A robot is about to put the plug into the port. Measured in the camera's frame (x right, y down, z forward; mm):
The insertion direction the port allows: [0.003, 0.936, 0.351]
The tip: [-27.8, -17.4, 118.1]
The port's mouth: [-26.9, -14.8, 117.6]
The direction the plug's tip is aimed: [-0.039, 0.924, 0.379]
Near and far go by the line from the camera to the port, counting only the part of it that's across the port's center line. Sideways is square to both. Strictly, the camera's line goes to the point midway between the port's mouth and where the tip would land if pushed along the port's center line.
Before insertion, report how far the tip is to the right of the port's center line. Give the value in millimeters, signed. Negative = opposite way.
-0.5
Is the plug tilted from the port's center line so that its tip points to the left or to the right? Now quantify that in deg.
1.9° left
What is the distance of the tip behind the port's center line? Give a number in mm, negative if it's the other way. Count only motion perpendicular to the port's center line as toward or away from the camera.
1.6
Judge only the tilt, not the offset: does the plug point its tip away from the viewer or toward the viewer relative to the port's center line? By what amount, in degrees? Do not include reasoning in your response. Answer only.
2.3° away
